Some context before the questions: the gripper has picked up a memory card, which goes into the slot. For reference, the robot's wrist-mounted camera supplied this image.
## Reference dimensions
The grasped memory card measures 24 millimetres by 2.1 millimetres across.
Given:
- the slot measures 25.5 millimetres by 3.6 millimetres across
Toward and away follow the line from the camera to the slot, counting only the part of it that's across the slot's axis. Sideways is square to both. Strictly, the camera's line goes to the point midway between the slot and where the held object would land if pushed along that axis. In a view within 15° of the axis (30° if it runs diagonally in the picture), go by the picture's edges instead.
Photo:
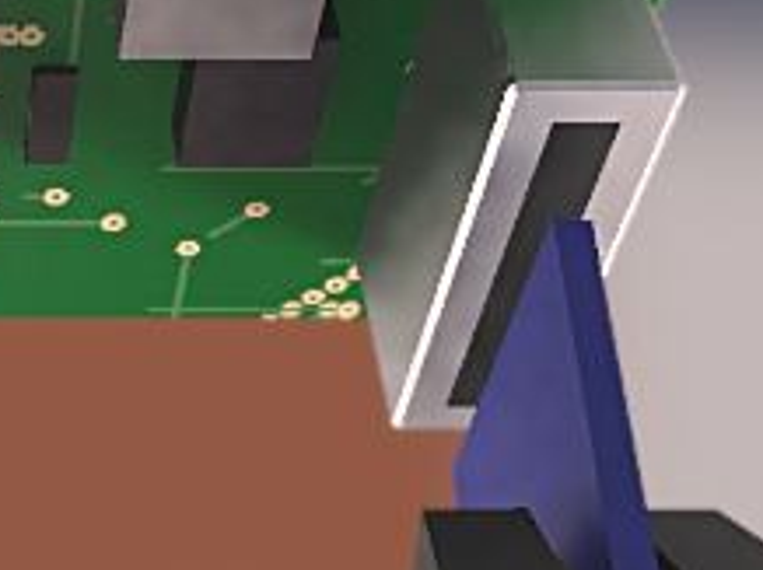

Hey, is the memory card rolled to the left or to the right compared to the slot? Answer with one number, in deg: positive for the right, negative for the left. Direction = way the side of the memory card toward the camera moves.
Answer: 0.0
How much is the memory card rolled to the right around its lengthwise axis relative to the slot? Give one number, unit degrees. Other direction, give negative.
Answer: 0.0
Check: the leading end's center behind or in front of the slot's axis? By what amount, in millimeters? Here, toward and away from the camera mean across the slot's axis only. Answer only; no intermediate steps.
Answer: behind, 4.1 mm
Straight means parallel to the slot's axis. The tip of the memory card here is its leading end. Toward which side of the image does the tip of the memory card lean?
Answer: Right
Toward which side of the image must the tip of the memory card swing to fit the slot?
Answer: Left
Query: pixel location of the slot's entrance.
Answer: (526,276)
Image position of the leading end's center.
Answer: (516,351)
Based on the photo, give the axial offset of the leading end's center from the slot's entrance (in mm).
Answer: 2.0 mm
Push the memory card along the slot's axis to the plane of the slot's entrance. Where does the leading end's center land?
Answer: (509,324)
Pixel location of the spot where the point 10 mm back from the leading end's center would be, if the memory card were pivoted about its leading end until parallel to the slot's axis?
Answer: (559,498)
